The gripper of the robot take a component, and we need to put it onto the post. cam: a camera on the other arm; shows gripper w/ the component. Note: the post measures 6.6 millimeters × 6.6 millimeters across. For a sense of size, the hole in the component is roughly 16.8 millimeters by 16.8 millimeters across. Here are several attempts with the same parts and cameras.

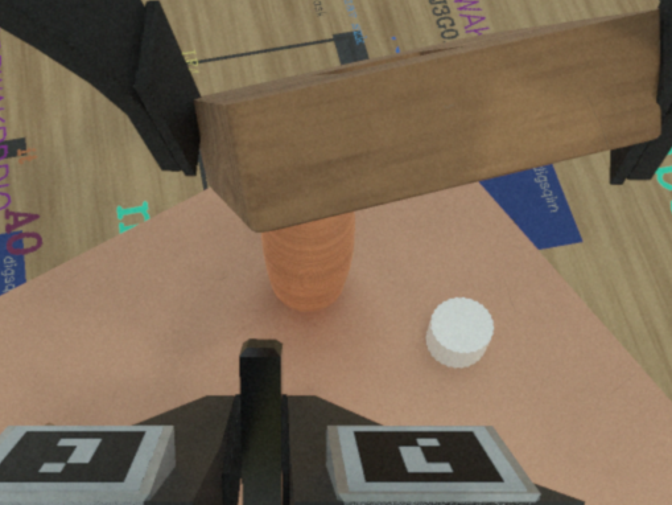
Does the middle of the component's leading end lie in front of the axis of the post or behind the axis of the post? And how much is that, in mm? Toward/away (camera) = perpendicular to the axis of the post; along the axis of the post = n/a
1.1 mm in front

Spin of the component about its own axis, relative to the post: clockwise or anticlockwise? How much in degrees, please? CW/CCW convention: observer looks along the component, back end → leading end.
14° anticlockwise

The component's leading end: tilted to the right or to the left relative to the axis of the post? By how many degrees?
11° right

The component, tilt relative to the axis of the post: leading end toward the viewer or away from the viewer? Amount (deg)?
1° away

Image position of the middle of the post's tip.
(261, 343)

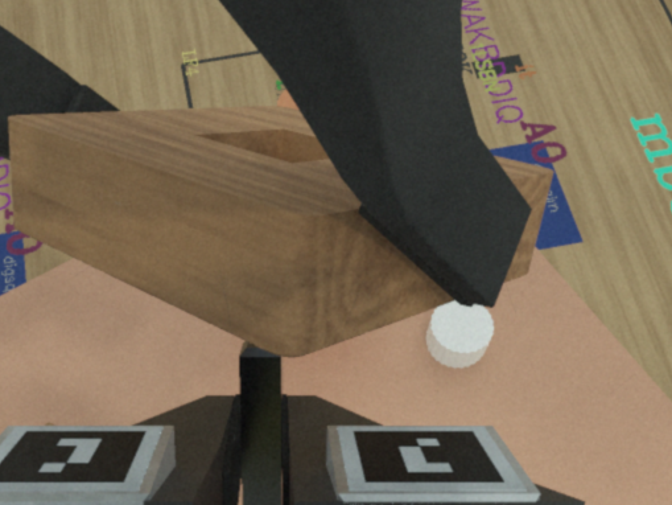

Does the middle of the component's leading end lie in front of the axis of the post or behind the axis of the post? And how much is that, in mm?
13.9 mm in front

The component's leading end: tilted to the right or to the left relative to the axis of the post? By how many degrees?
6° left

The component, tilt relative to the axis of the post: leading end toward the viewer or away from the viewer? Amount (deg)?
5° away

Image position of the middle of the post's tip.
(261, 343)
